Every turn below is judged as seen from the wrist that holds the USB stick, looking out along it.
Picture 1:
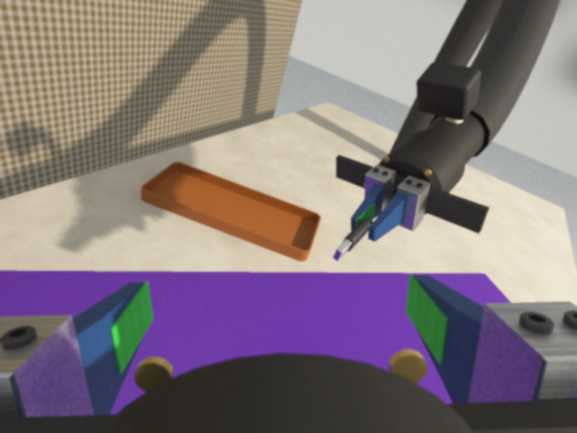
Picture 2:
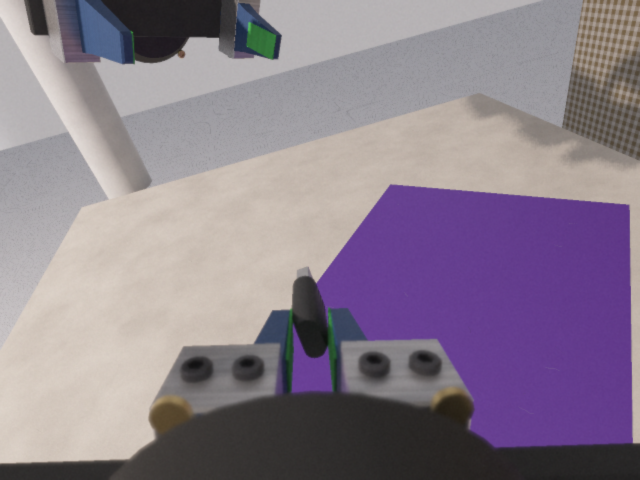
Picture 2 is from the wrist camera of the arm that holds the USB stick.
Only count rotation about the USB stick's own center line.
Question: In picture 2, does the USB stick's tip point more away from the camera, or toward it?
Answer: away

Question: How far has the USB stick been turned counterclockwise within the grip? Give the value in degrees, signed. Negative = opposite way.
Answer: +18.9

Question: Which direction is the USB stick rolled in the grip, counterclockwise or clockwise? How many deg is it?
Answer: counterclockwise, 18.9°
